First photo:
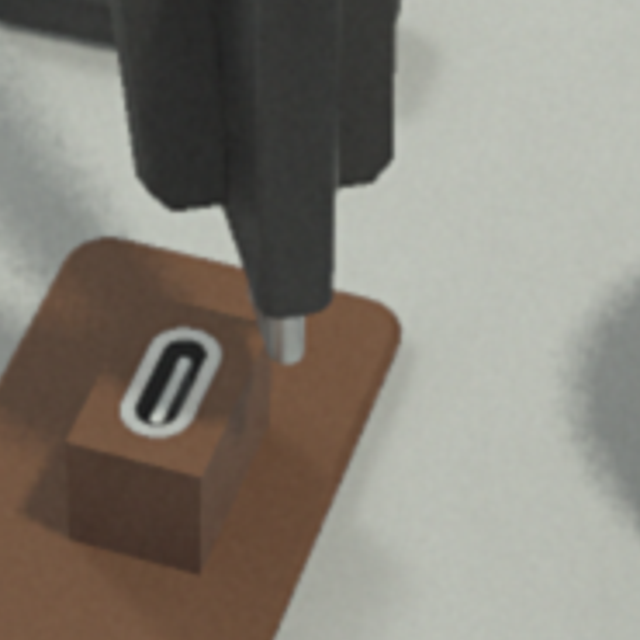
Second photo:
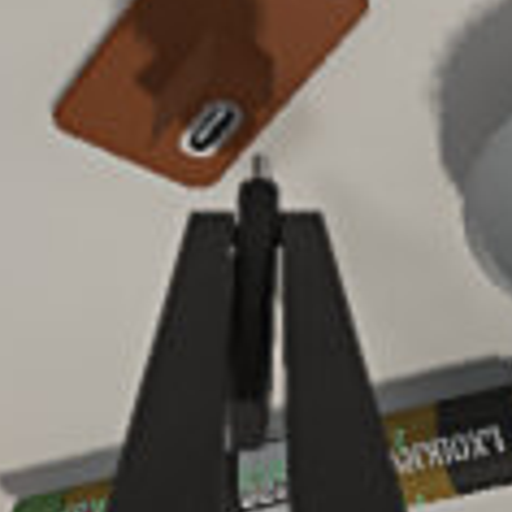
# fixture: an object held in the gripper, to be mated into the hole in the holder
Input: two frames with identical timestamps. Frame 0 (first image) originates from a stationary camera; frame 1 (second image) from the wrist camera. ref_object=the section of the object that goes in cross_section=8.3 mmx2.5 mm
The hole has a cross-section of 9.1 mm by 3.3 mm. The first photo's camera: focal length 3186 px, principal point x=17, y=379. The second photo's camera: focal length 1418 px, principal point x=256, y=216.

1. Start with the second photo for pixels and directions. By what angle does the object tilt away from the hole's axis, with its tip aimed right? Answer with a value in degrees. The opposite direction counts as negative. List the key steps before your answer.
Tip at x=261, y=173
30 mm back along its center line: x=250, y=354
If it were straight, that would be at x=257, y=352
The difference has a component of 6.7 px left
At about 8.38 px/mm, that's 6.7 / 8.38 = 0.8 mm
Its tail end leans asin(0.8 / 30) = 2° that way, so its tip points right
Answer: +2
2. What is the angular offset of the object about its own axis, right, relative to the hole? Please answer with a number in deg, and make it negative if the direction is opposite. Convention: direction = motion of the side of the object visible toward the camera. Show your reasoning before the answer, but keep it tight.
Across its tip, its midline runs from x=251, y=173 to x=270, y=174
Matched to the hole, that would run from x=253, y=170 to x=269, y=177
So it's rolled about 32° left
Answer: -32
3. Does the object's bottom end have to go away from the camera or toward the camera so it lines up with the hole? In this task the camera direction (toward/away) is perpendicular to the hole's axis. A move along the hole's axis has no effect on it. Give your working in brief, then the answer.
The second photo: tip at x=261, y=173, hole at x=210, y=129
The first photo: tip at x=275, y=323, hole at x=170, y=382
Let g be the gap along the axis, d the offset away from the second photo's camera, and s the offset to the right in the second photo
s ≈ 7.0 mm
In the second photo it looks 5.5 mm out along the axis: 0.69 g + 0.73 d - 0.02 s = 5.5
In the first photo it looks 4.1 mm out along the axis: 0.7 g - 0.7 d + 0.14 s = 4.1
Solving: g = 6.3 mm, d = 1.8 mm
Answer: Toward
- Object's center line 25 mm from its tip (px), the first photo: x=276, y=49
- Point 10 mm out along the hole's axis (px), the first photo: x=171, y=280
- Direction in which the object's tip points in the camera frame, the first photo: [0.06, 0.68, 0.73]
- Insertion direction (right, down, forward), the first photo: [0.03, 0.70, 0.71]
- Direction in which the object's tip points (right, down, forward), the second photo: [0.04, -0.74, 0.67]
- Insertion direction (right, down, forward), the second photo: [0.02, -0.73, 0.68]
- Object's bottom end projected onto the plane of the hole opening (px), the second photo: x=262, y=141
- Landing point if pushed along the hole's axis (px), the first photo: x=273, y=387
